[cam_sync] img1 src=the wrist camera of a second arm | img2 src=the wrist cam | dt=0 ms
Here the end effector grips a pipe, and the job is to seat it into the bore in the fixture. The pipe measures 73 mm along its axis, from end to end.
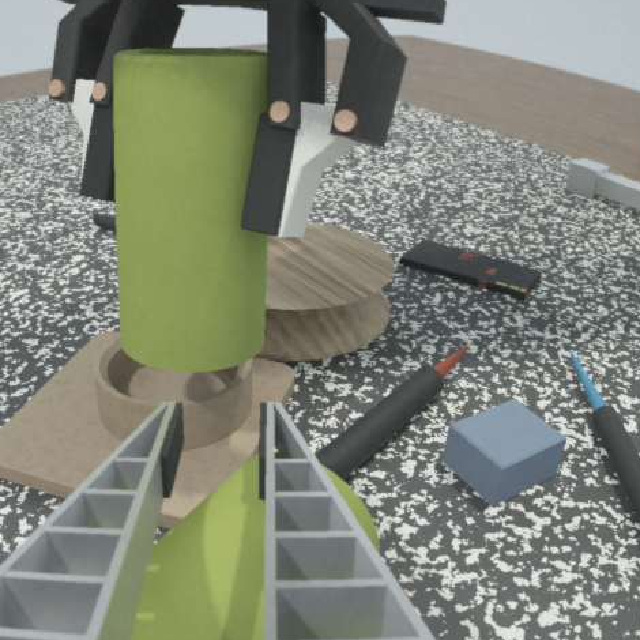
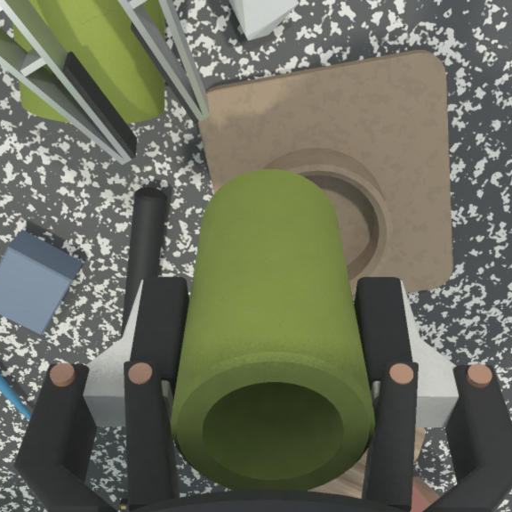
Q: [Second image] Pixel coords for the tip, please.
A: (269, 233)
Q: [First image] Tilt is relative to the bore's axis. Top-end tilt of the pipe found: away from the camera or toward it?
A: The top end is tilted 5° away from the camera.
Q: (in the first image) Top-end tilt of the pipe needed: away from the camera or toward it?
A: The top end needs tilting 5° toward the camera.
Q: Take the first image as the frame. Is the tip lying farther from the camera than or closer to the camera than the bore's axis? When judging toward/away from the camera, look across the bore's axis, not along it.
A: closer
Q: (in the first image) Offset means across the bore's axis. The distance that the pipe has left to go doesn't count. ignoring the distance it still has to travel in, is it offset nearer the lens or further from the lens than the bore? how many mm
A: nearer the lens, 15 mm
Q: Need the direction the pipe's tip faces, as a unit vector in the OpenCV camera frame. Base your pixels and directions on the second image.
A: [-0.02, -0.60, 0.80]
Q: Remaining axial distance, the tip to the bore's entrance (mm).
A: 16 mm
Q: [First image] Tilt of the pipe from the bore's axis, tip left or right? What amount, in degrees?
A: 2° left
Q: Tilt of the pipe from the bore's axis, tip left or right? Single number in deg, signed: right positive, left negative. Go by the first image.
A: -2
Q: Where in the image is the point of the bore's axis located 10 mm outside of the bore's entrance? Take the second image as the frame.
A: (317, 253)
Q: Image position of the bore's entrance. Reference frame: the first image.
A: (172, 360)
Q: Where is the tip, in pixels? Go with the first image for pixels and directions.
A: (192, 338)
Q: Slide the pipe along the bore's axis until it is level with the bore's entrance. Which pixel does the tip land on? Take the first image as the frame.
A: (194, 388)
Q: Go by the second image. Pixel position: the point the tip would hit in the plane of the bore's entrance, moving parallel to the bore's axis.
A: (270, 210)
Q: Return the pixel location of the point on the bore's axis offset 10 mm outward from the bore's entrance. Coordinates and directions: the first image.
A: (170, 330)
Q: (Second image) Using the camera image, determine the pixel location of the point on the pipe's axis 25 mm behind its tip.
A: (270, 285)
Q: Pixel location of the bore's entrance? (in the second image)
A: (316, 238)
